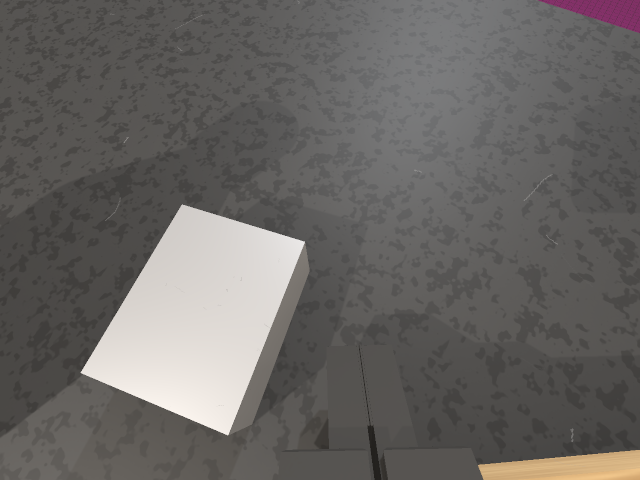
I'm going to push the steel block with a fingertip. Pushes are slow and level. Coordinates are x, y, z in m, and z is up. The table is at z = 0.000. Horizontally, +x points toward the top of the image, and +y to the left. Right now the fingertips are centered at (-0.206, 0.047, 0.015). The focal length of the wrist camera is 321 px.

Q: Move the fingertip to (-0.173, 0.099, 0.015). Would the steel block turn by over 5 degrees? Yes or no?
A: Yes

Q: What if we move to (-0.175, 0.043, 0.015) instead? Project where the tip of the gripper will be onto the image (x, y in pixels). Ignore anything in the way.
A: (366, 273)

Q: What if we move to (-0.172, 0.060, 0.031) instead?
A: (319, 251)

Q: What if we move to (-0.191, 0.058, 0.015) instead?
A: (325, 319)

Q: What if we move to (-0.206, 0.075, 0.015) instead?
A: (276, 362)
